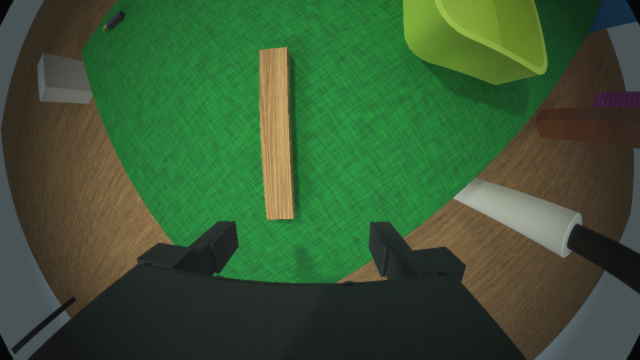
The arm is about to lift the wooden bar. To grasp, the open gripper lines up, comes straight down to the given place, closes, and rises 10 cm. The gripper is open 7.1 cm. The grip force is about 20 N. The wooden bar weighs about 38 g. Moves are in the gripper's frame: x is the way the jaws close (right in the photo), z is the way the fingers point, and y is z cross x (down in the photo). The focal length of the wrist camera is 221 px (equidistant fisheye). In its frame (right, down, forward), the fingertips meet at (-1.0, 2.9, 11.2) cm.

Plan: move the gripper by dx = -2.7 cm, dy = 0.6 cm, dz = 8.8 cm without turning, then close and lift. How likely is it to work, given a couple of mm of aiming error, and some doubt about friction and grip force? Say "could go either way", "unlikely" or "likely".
likely

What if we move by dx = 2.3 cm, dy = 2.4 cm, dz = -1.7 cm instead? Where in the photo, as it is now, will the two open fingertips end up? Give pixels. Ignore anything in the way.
(276, 291) and (412, 285)

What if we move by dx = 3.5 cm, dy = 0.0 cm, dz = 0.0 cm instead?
(301, 235) and (428, 230)
